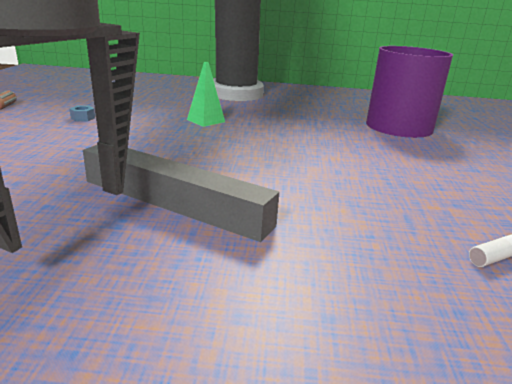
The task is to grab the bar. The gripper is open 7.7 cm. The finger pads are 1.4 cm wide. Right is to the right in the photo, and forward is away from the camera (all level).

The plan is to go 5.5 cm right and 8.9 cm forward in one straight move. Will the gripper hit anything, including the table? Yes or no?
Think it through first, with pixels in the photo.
Path of the gripper's tip: [67, 216] to [174, 167]
Height above the table: 2.5 cm to 2.5 cm
After 3.1 cm, a finger hits the bar at [153, 171].
Answer: Yes
